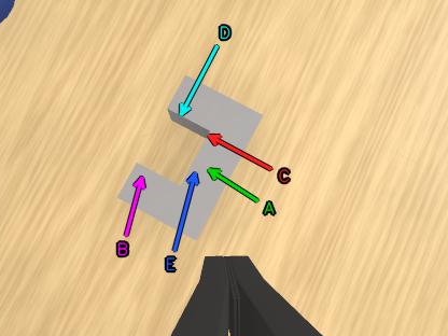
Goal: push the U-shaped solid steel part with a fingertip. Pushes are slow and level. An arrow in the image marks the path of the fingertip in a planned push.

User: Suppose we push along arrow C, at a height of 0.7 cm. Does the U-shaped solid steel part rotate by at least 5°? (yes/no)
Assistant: yes
